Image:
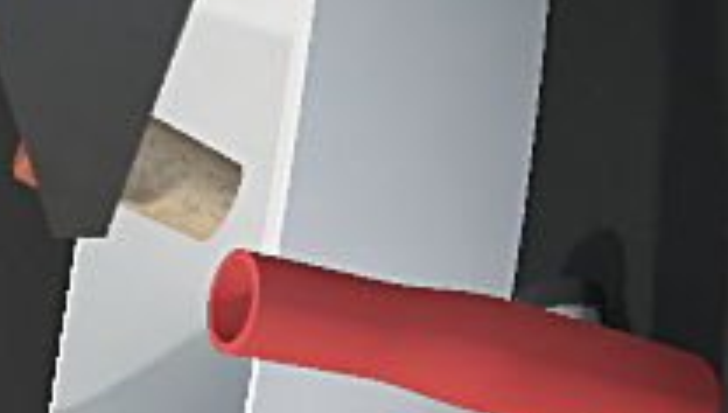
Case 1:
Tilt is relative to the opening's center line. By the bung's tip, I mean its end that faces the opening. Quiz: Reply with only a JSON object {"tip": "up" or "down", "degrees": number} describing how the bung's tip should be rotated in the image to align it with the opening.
{"tip": "up", "degrees": 14}
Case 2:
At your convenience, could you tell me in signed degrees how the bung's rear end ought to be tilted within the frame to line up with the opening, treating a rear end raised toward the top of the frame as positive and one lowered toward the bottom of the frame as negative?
-14°
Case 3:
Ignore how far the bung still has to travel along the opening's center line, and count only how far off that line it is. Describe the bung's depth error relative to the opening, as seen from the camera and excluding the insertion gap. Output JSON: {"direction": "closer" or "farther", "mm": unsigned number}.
{"direction": "closer", "mm": 20.3}
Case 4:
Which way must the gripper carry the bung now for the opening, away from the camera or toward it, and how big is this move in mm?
Away from the camera, 20.3 mm.
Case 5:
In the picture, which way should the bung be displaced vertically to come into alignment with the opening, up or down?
Down
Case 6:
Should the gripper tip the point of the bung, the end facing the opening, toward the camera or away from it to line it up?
Away from it
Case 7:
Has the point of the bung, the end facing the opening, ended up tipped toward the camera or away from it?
Toward the camera
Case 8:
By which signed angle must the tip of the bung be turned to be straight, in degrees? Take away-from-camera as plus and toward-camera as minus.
+8°
